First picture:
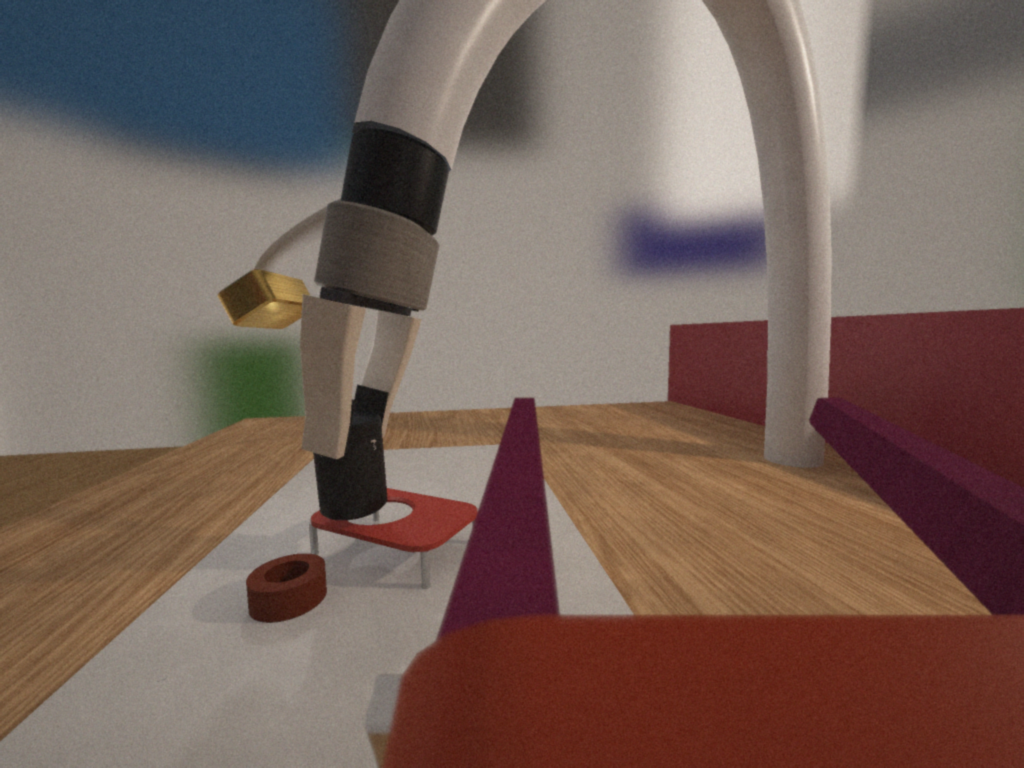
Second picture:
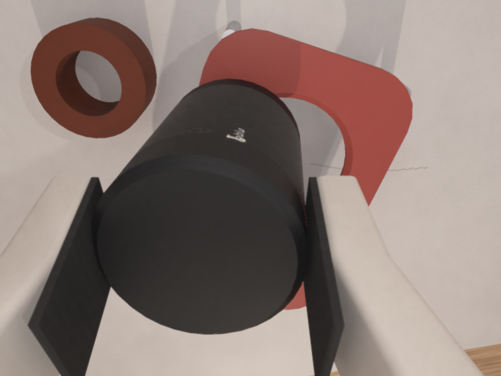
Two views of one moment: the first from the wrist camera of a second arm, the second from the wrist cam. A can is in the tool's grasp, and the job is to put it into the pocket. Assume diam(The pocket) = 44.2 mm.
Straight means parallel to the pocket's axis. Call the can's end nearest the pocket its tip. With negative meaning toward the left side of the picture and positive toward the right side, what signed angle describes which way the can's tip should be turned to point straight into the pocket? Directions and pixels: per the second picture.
-3°
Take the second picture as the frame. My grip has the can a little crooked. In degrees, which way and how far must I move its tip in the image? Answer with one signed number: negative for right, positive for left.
3°
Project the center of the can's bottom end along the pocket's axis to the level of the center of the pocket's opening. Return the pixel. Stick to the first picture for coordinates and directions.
(355, 518)
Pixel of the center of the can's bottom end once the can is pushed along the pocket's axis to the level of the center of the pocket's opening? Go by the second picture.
(234, 135)
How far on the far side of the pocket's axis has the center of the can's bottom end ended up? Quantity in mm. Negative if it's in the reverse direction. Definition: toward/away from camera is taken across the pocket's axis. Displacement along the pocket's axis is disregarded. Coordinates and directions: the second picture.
-9.7
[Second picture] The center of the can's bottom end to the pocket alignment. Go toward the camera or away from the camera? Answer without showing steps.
away
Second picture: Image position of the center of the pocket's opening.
(282, 162)
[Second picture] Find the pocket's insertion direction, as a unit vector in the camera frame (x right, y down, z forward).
[0.03, -0.47, 0.88]
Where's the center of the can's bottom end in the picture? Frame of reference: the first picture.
(354, 506)
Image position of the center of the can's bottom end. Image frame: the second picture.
(233, 144)
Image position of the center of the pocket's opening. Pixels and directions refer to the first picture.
(380, 509)
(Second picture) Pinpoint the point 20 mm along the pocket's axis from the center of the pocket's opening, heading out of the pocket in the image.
(285, 189)
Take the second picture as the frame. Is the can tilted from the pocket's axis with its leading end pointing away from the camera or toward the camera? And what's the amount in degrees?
1° away
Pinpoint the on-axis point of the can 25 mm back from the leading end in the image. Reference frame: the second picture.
(222, 179)
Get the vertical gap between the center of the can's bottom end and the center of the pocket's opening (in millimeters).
8.3
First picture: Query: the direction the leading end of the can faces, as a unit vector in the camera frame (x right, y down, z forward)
[0.03, 0.99, 0.17]
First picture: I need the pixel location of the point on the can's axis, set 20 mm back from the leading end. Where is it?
(352, 478)
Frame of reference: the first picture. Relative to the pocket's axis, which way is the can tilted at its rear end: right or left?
left
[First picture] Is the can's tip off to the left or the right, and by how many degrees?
The right, 2°
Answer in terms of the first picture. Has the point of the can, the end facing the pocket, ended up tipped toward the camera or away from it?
Away from it
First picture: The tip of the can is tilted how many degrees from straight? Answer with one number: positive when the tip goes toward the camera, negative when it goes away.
-3°
